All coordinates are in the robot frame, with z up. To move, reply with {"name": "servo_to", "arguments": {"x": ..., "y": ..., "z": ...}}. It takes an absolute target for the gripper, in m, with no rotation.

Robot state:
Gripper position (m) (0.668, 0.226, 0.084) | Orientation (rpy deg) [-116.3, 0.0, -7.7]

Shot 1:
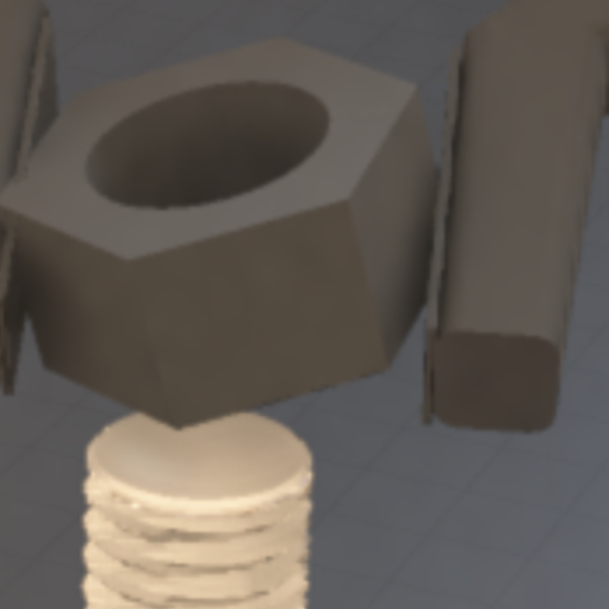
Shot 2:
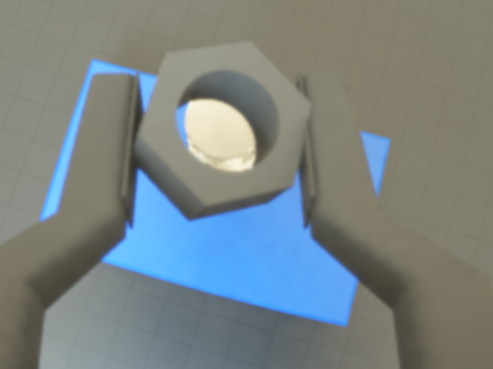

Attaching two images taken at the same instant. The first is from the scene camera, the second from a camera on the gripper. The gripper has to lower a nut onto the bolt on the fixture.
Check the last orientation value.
[-116.3, 0.0, -7.7]

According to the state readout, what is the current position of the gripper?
(0.668, 0.226, 0.084)

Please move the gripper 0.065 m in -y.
{"name": "servo_to", "arguments": {"x": 0.668, "y": 0.161, "z": 0.084}}
